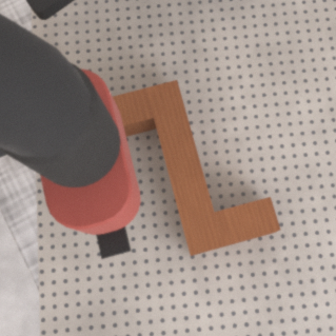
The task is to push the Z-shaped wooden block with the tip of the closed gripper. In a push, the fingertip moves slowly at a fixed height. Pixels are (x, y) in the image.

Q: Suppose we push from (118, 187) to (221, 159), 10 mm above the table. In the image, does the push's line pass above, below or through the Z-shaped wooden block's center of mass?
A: Through it

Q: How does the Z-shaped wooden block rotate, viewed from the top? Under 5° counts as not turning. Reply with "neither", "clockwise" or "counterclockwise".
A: neither
